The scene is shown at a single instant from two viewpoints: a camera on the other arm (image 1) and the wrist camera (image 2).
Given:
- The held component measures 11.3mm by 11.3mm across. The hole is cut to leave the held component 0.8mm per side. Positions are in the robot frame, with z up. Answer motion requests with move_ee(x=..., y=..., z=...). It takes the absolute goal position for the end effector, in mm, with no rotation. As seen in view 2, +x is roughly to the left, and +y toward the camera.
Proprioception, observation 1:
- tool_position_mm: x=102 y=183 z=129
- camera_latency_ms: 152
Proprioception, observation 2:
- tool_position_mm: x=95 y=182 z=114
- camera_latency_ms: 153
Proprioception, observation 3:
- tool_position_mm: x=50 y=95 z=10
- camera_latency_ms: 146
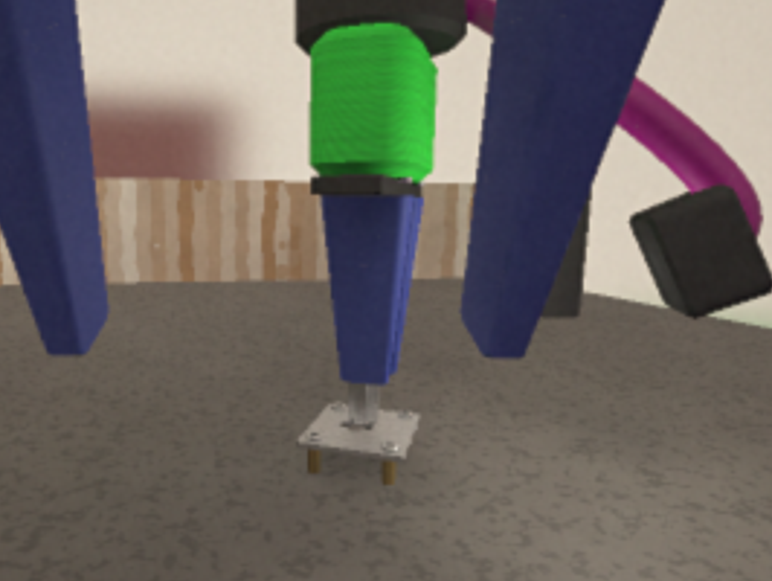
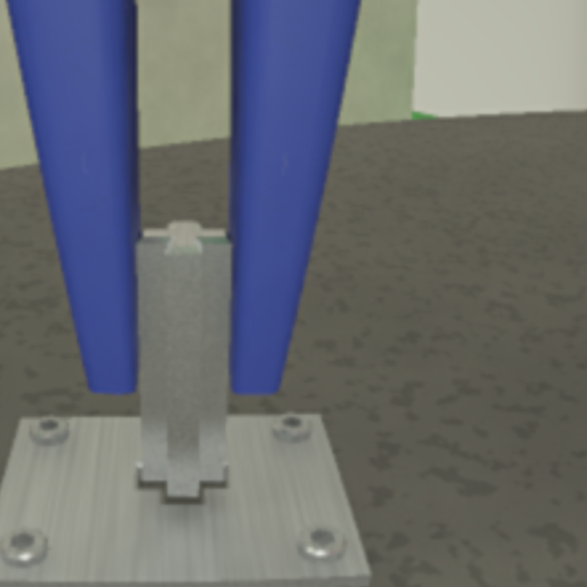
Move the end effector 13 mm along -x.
move_ee(x=37, y=95, z=10)

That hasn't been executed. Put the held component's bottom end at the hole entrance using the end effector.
move_ee(x=50, y=92, z=8)
